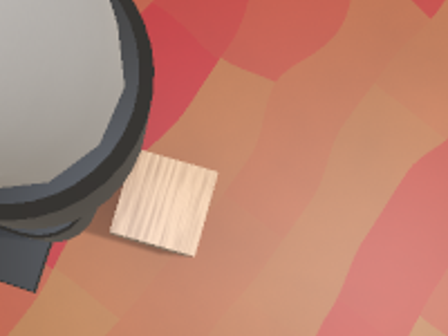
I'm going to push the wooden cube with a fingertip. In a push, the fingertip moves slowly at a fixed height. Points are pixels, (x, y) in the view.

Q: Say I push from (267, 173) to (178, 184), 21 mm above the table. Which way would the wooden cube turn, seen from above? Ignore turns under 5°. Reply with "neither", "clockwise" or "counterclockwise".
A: counterclockwise
